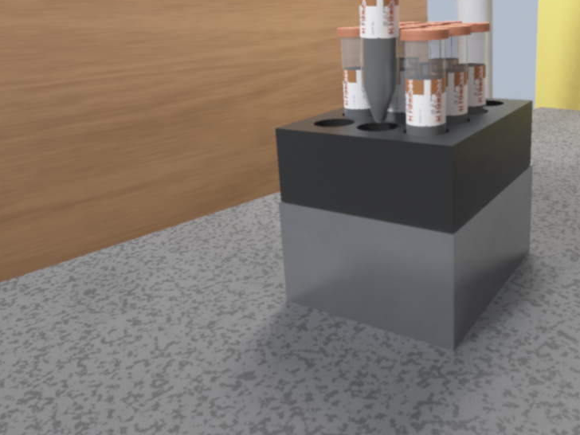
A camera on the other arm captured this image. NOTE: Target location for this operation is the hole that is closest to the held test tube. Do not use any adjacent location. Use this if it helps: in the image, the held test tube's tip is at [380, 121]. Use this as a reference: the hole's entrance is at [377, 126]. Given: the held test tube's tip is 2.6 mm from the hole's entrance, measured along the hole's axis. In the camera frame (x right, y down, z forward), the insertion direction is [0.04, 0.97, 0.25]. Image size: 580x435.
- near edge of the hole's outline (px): [378, 131]
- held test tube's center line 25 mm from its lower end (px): [379, 81]
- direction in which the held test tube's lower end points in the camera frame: [0.01, 0.95, 0.30]
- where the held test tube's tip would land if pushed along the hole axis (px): [380, 126]
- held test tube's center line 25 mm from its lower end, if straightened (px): [378, 80]
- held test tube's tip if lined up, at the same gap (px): [377, 122]
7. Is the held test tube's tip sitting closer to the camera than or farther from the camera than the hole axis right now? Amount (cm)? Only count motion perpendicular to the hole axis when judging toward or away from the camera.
Unclear from this view: probably between 0.2 cm closer and 1.1 cm farther. A closer look or another angle would help.
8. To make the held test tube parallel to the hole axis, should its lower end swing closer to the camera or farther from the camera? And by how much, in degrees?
3 degrees closer
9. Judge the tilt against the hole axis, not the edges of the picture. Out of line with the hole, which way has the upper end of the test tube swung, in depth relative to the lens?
Toward the lens
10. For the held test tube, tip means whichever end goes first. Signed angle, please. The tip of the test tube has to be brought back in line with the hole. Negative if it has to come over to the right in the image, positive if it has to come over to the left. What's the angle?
-2°
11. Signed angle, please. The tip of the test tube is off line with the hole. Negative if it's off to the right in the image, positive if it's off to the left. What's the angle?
2°
